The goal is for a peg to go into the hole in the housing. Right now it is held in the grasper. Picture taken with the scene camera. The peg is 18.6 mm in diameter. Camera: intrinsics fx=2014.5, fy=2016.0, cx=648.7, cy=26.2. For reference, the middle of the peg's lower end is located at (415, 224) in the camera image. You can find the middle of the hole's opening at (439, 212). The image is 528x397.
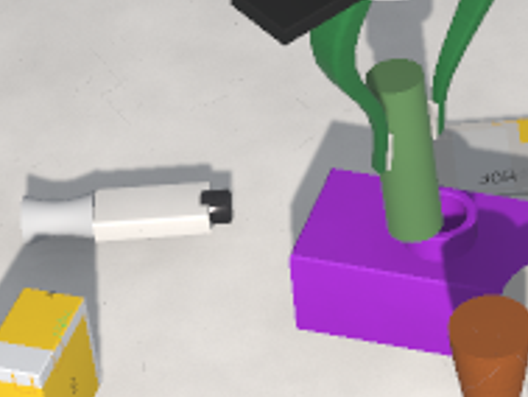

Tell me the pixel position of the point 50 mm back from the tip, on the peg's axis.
(398, 104)
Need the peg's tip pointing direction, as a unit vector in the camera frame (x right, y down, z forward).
[0.04, 0.82, 0.57]
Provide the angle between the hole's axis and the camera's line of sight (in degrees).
46°
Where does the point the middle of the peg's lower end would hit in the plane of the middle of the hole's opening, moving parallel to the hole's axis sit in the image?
(416, 244)
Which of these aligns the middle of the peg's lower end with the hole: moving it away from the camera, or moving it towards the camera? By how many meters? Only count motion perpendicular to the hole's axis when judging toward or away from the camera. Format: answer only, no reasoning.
away, 0.015 m
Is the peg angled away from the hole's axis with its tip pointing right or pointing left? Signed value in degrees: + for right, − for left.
4
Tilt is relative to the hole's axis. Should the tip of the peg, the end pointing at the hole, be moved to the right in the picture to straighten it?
No
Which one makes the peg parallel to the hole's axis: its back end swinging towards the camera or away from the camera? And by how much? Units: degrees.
towards, 4°
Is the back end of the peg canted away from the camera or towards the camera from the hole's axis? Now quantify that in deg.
away, 4°
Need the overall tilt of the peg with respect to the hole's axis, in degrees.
6°
